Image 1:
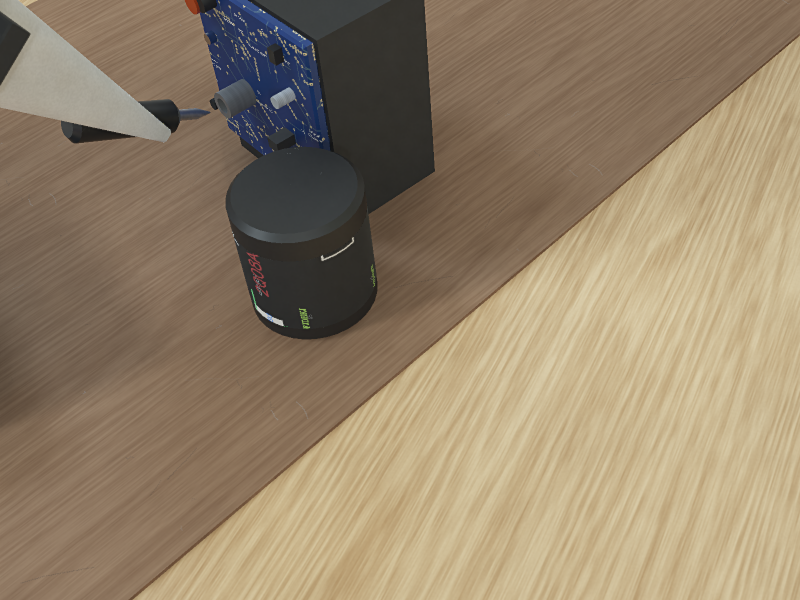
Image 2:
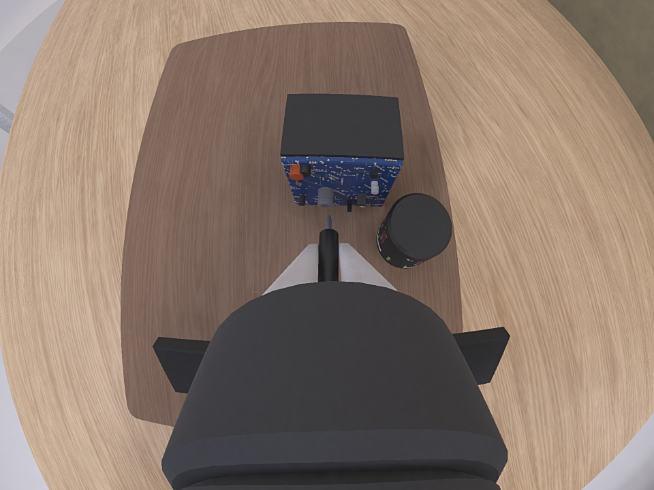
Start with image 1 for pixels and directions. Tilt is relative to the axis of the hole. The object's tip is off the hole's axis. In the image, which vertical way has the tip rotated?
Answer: Down
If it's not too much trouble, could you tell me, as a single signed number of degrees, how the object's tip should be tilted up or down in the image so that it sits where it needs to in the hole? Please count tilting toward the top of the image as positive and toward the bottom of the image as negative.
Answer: +19°
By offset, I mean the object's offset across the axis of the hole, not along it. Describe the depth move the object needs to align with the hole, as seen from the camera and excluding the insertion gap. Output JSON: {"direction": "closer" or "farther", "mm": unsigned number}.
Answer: {"direction": "farther", "mm": 4}
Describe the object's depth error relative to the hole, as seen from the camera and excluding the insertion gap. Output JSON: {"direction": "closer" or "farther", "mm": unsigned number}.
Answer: {"direction": "closer", "mm": 4}
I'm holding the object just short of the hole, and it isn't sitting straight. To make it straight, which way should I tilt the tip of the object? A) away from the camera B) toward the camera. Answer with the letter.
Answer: B
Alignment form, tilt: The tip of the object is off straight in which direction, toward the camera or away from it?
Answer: The tip is off straight by 17° away from the camera.
